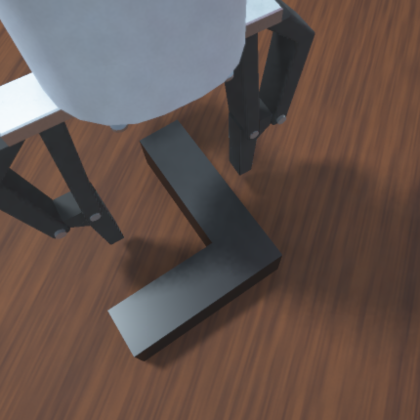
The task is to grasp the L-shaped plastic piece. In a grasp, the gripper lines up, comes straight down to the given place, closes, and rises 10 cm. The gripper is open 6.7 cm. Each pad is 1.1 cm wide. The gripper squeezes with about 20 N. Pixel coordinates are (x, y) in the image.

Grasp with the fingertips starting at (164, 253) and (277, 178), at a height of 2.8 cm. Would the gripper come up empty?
Yes
